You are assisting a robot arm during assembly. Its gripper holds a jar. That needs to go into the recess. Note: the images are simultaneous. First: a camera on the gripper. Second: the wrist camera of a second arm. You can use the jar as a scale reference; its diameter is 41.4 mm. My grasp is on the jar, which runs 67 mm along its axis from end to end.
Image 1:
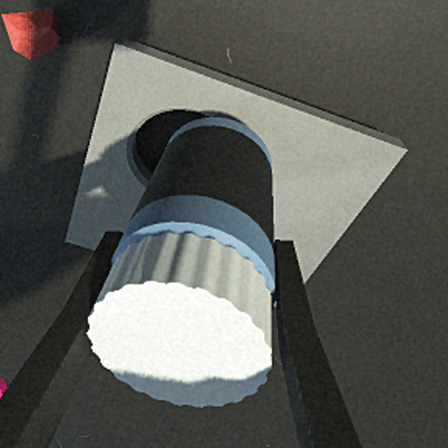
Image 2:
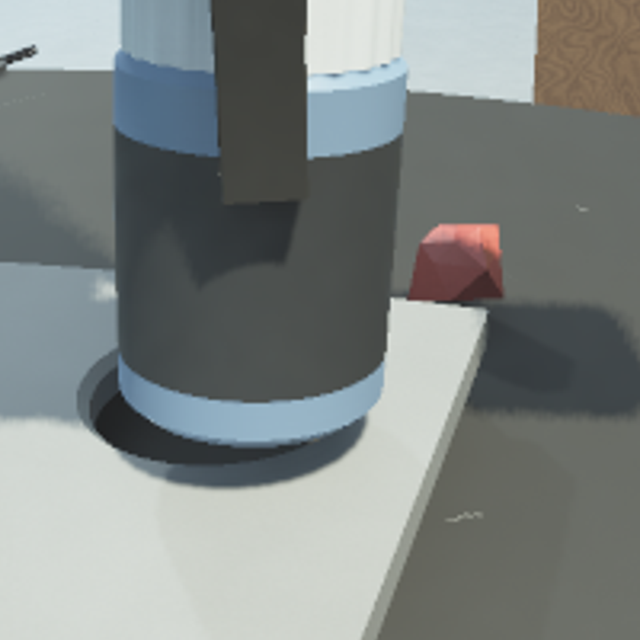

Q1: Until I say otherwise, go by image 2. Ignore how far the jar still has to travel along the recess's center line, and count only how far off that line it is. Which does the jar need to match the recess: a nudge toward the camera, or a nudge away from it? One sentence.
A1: It needs a nudge away from the camera.

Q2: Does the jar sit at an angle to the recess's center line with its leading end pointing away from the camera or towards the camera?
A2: towards

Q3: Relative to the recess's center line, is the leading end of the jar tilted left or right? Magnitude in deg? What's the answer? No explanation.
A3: 4.0 degrees left

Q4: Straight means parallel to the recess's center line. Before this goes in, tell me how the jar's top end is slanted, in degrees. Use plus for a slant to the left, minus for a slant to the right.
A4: -4.0°
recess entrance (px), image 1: (183, 158)
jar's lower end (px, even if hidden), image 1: (218, 162)
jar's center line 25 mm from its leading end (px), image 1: (208, 207)
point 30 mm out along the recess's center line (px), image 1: (169, 215)
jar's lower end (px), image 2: (251, 388)
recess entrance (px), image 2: (219, 385)
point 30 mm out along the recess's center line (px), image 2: (208, 223)
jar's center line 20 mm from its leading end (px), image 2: (253, 270)
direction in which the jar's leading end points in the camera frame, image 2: [-0.06, 0.81, 0.59]
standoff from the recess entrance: 7.7 mm
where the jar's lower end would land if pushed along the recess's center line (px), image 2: (253, 429)
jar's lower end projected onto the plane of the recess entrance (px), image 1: (219, 150)

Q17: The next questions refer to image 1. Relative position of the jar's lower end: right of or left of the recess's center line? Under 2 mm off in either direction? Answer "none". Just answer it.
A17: right

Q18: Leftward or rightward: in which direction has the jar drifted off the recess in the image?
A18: Rightward
